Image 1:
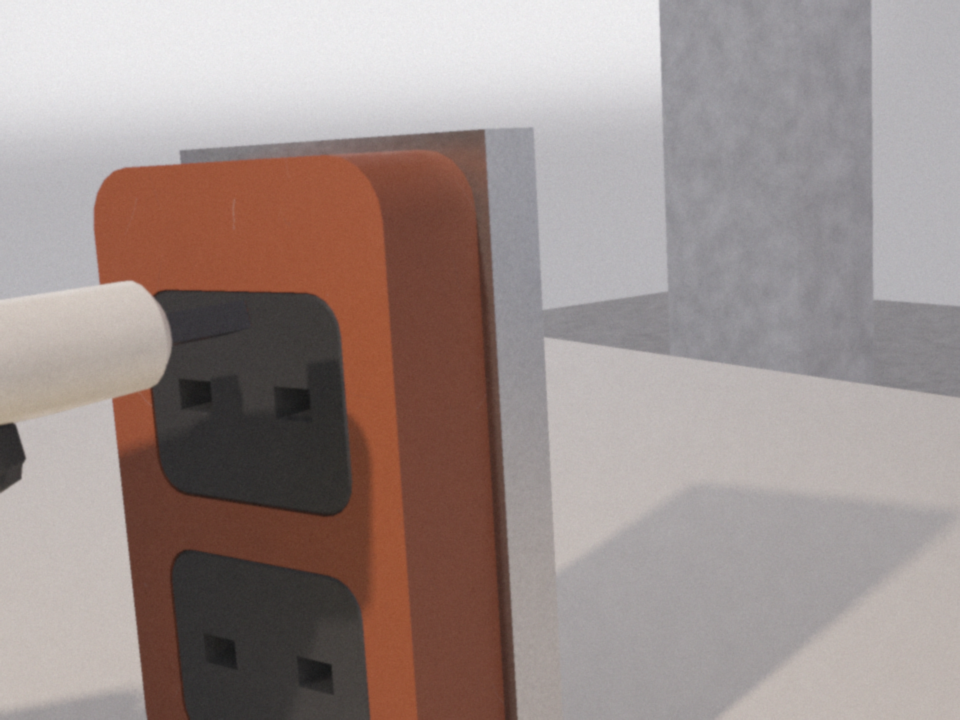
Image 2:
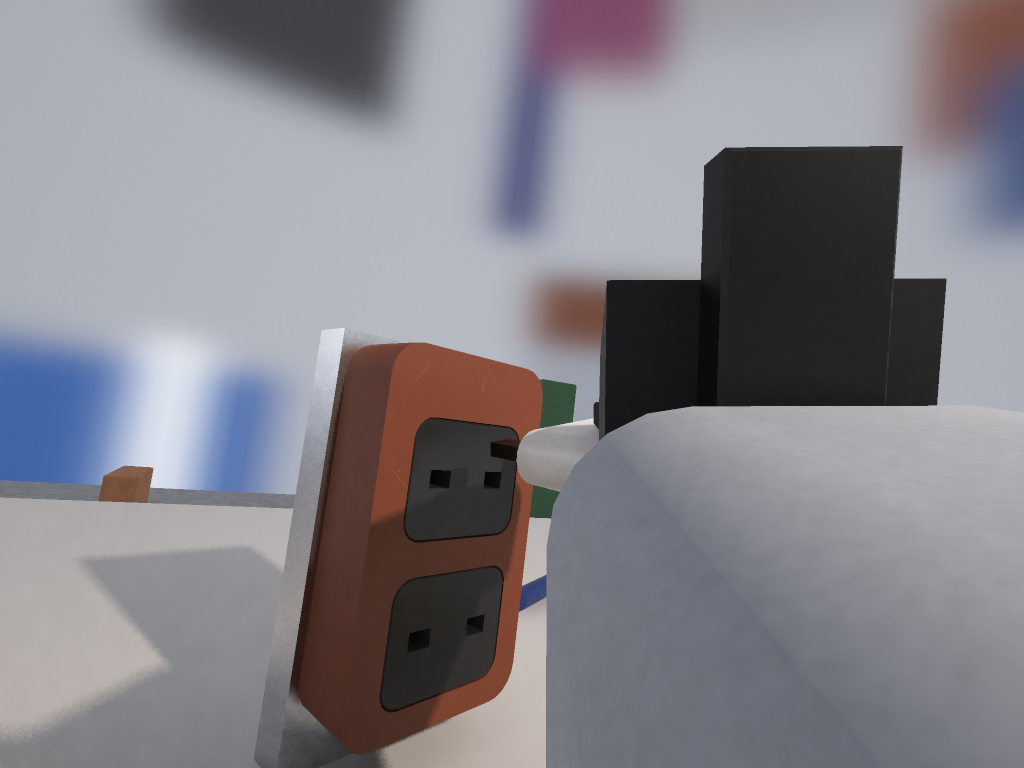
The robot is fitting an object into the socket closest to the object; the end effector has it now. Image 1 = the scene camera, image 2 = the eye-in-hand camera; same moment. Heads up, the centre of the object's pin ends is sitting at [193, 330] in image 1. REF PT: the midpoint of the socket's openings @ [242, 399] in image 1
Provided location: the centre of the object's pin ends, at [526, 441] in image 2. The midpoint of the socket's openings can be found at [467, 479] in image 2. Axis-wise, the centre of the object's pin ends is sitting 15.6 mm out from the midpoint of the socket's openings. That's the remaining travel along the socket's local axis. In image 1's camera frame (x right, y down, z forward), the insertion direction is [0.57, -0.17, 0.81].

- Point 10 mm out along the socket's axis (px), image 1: [196, 412]
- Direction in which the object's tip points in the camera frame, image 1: [0.65, -0.18, 0.74]
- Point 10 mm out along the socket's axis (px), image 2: [490, 485]
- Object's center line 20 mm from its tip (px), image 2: [575, 449]
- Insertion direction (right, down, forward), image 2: [-0.73, -0.02, 0.68]
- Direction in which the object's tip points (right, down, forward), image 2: [-0.65, -0.01, 0.76]
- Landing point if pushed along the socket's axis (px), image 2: [489, 436]
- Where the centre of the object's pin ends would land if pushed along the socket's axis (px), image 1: [267, 316]
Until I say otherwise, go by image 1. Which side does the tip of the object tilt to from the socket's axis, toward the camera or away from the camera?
Toward
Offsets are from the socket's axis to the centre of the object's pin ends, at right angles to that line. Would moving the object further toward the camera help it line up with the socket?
No
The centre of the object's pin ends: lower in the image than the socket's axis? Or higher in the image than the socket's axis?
Higher
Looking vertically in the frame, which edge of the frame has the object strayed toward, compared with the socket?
The top edge
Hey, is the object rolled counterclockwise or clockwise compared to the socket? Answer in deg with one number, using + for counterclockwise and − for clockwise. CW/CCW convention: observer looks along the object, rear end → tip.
13
